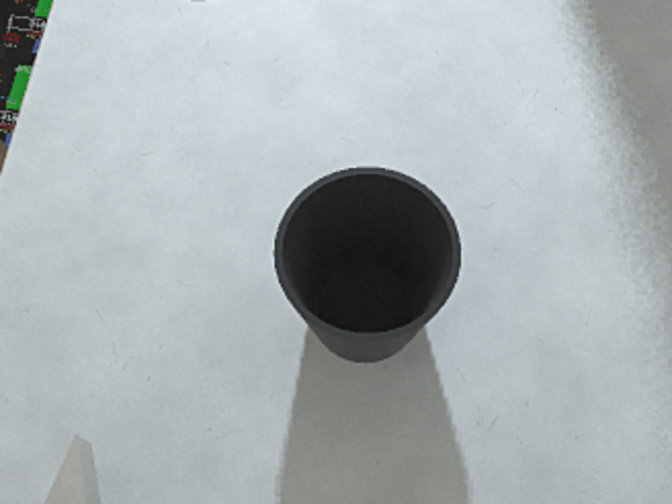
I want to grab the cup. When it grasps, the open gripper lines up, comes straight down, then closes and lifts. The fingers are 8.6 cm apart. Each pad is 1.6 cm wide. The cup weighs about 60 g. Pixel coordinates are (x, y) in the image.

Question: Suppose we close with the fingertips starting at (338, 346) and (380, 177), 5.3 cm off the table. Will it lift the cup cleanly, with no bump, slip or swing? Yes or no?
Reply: No
